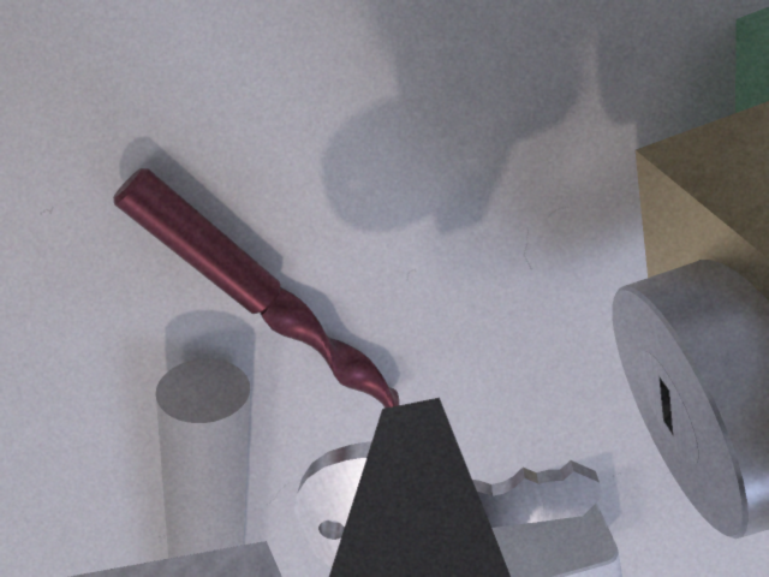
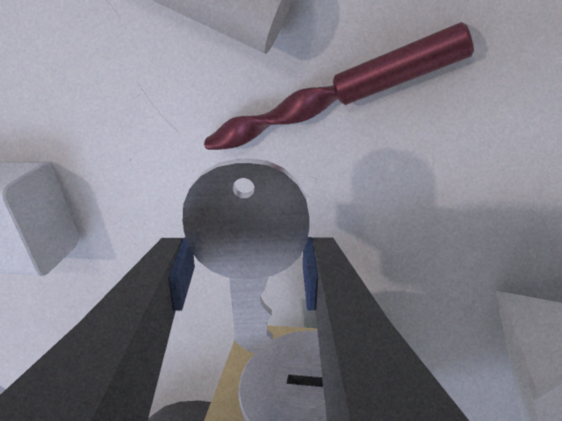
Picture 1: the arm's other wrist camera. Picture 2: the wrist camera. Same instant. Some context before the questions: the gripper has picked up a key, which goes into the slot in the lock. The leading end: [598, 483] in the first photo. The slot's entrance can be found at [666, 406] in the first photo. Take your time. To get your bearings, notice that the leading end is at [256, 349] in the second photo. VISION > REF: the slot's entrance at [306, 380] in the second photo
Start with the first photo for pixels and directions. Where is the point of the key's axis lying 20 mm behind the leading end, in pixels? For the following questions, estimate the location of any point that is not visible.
[455, 504]
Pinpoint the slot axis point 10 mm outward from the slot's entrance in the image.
[589, 430]
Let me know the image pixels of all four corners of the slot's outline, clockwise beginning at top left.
[659, 374], [670, 390], [673, 436], [663, 420]
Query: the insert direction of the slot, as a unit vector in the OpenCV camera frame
[0.94, -0.33, -0.10]
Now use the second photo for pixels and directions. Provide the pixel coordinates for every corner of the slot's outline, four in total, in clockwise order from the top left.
[288, 374], [326, 377], [325, 387], [286, 383]
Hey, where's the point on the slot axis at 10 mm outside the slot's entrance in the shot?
[302, 350]
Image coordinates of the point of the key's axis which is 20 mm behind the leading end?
[250, 270]
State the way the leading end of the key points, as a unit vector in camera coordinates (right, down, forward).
[0.04, 0.93, 0.36]
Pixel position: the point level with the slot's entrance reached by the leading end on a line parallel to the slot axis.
[262, 380]
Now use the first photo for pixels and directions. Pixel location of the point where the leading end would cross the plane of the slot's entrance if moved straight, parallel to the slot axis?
[674, 460]
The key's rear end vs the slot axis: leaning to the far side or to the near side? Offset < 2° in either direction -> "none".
far side
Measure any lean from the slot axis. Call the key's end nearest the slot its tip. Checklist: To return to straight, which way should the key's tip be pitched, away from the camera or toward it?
The tip should be pitched 3° away from the camera.
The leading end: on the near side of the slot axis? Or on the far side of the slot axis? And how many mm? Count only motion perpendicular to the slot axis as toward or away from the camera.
8.1 mm to the far side
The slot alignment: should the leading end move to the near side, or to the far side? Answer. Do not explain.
near side
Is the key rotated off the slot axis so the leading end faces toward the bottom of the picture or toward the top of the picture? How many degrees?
9° down
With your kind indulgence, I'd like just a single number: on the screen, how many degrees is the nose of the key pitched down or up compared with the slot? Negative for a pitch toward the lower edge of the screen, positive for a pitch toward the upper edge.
-9°
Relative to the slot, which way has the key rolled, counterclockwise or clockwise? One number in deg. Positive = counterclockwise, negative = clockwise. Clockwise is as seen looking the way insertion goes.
12
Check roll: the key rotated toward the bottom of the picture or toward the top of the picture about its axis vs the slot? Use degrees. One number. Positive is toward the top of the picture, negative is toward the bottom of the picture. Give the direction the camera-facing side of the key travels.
12
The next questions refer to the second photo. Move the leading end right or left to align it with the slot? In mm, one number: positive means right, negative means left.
10.1
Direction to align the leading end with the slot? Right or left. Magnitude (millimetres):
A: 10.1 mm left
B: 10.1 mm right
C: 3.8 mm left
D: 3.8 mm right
B
